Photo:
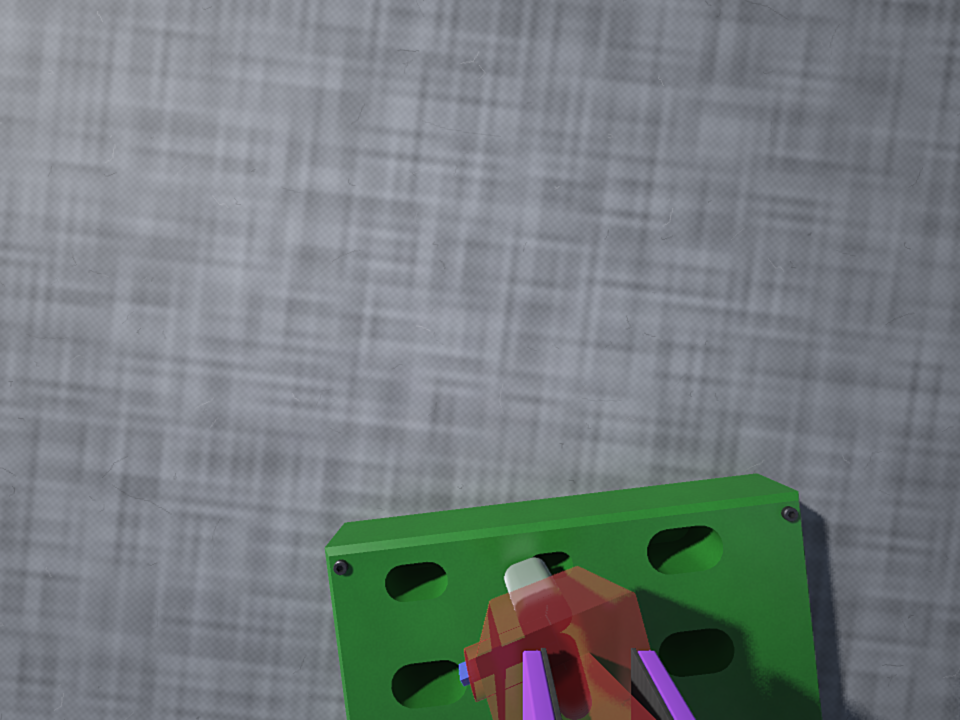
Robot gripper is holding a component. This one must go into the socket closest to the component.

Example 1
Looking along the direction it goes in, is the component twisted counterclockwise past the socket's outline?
Yes.
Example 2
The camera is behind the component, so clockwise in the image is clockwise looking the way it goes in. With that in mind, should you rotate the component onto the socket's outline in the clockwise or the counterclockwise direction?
Rotate it in the clockwise direction.
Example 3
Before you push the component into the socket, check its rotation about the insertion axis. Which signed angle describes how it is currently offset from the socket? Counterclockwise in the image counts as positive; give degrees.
+9°
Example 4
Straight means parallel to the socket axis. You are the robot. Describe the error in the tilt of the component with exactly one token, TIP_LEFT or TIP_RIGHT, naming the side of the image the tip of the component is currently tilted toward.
TIP_LEFT
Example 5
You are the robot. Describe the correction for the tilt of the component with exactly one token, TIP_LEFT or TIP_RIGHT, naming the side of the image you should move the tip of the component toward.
TIP_RIGHT
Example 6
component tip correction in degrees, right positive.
8
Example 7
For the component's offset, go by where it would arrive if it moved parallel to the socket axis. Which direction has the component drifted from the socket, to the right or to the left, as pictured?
It has drifted to the left.
